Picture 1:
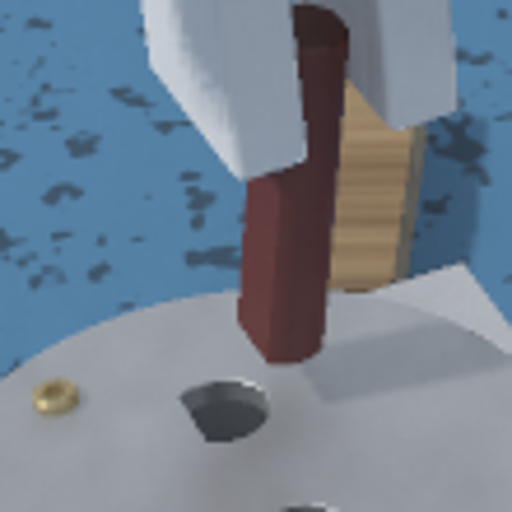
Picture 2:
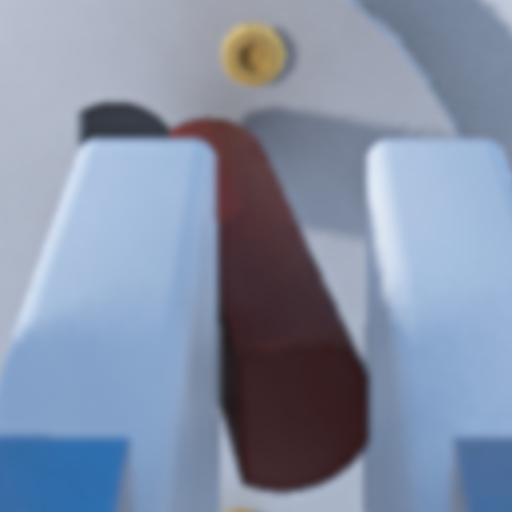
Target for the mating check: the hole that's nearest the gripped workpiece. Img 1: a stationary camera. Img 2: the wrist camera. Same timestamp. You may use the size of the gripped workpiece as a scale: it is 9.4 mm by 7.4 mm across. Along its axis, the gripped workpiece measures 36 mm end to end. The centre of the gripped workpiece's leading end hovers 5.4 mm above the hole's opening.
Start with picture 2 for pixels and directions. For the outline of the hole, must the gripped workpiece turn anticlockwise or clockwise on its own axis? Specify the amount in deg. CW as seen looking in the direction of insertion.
clockwise, 2 degrees

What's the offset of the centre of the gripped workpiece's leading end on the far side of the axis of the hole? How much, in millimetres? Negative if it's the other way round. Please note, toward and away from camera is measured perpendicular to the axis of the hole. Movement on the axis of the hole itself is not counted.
-2.6

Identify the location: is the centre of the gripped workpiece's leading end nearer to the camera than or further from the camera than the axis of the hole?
nearer

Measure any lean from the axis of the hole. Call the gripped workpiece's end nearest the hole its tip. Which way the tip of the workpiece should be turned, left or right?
It should be turned to the right.
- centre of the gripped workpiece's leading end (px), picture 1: [276, 340]
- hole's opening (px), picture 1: [220, 410]
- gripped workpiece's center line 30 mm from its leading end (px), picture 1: [296, 77]
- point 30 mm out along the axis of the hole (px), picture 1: [186, 164]
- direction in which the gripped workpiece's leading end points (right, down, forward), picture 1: [-0.08, 0.82, 0.57]
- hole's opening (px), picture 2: [117, 162]
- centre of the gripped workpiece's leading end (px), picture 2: [206, 177]
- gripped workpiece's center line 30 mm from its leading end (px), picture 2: [273, 370]
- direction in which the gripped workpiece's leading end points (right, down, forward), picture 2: [-0.17, -0.25, 0.95]
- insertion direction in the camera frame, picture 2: [0.00, -0.26, 0.97]
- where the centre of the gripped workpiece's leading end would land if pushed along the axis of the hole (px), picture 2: [209, 151]
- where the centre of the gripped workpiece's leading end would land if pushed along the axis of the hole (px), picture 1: [281, 382]

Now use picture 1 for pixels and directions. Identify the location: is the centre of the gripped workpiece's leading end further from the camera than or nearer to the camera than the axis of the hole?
further
